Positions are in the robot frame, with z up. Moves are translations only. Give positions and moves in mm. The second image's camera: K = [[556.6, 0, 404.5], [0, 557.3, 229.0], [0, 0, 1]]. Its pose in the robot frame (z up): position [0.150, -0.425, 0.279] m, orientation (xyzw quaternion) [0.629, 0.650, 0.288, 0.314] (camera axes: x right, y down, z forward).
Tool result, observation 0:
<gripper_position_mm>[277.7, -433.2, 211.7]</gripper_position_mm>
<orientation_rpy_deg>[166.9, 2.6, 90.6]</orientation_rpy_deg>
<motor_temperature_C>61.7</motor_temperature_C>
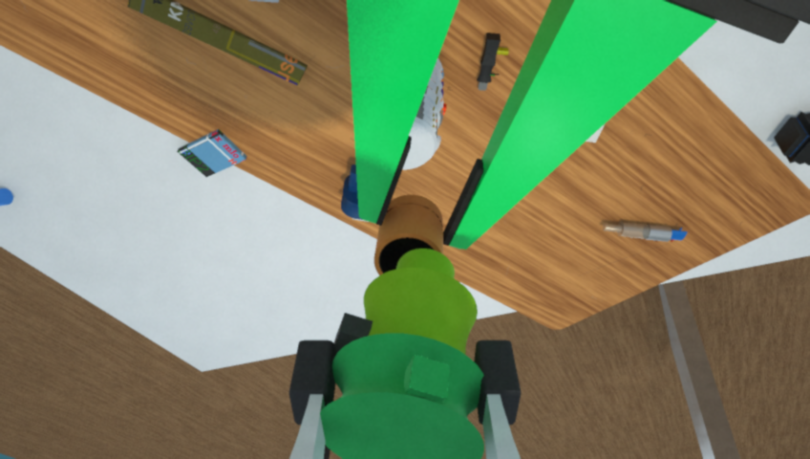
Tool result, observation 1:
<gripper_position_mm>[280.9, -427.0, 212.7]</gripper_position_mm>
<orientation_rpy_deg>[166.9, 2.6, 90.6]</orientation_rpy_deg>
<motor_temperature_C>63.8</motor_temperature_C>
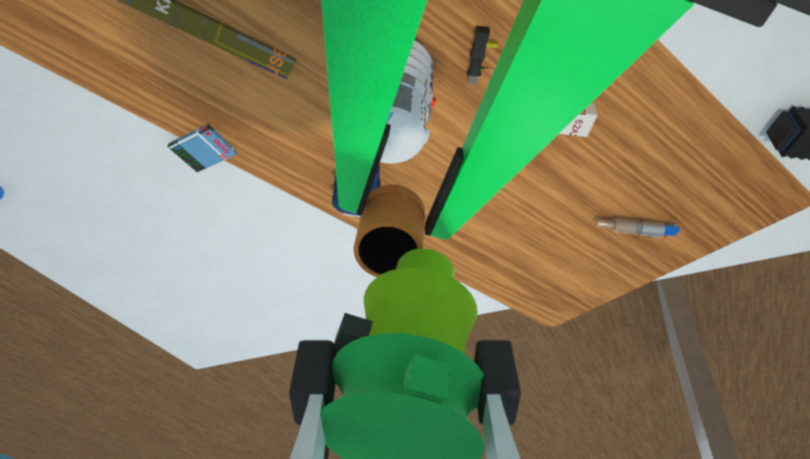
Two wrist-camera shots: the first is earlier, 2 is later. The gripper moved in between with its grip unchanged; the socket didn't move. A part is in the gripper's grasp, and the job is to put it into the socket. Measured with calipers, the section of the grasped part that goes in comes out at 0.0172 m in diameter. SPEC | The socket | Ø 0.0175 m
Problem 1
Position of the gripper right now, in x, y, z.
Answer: [280.9, -427.0, 212.7]
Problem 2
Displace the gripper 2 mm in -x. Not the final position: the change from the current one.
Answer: [-2.0, 0.0, 0.0]
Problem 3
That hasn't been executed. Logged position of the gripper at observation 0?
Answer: [277.7, -433.2, 211.7]
